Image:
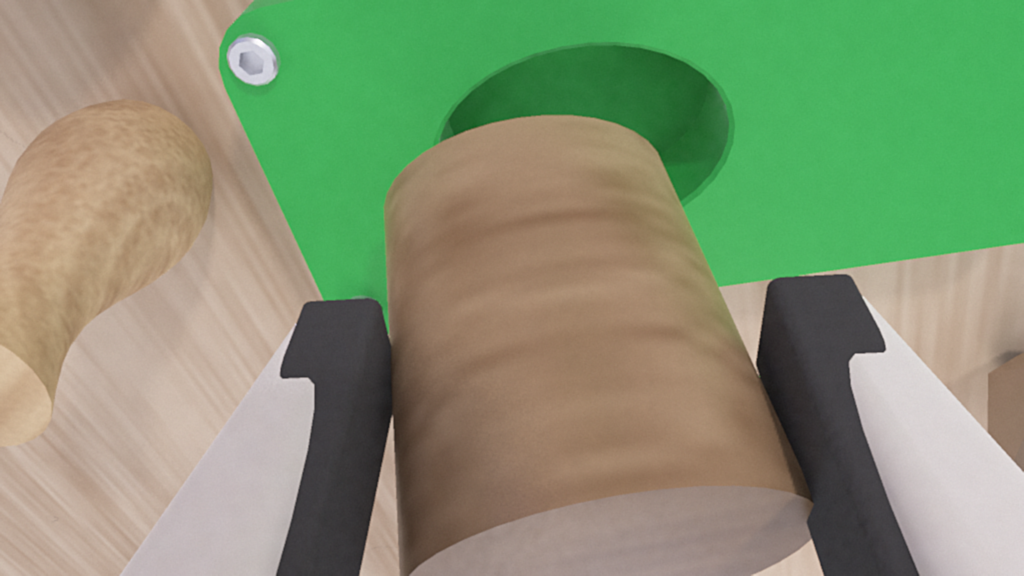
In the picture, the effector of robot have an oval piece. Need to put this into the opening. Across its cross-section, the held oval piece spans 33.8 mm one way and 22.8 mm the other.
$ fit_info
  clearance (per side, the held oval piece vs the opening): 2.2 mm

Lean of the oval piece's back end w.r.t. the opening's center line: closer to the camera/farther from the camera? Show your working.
Leading end at (525, 198)
30 mm back along its center line: (574, 404)
If it were straight, that would be at (520, 374)
The difference has a component of 37.2 px farther from the camera
At about 7.77 px/mm, that's 37.2 / 7.77 = 4.8 mm
Its back end leans asin(4.8 / 30) = 9° that way, so its leading end points closer to the camera
So: Farther
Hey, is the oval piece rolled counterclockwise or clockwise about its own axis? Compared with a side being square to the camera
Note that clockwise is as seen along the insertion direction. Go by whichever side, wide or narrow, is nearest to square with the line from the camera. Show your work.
Across its leading end, its midline runs from (386, 219) to (661, 176)
Square to the camera, that would run from (390, 231) to (661, 164)
So it's rolled about 7° clockwise
So: Clockwise
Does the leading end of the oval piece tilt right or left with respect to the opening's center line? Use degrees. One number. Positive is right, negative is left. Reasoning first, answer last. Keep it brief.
Leading end at (525, 198)
30 mm back along its center line: (574, 404)
If it were straight, that would be at (520, 374)
The difference has a component of 53.1 px right
At about 11.02 px/mm, that's 53.1 / 11.02 = 4.8 mm
Its back end leans asin(4.8 / 30) = 9° that way, so its leading end points left
So: -9
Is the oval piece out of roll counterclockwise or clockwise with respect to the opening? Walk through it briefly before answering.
Across its leading end, its midline runs from (386, 219) to (661, 176)
Matched to the opening, that would run from (391, 231) to (661, 163)
So it's rolled about 7° clockwise
So: Clockwise
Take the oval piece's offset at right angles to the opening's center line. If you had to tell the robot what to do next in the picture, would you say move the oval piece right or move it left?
I'd say move it right.
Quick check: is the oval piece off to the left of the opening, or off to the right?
It's off to the left.
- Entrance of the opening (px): (580, 151)
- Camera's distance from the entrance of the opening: 10.1 cm
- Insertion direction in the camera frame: [0.03, -0.62, 0.79]
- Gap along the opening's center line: 10.9 mm
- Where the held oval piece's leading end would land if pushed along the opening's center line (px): (526, 154)
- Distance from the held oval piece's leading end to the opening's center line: 7.1 mm
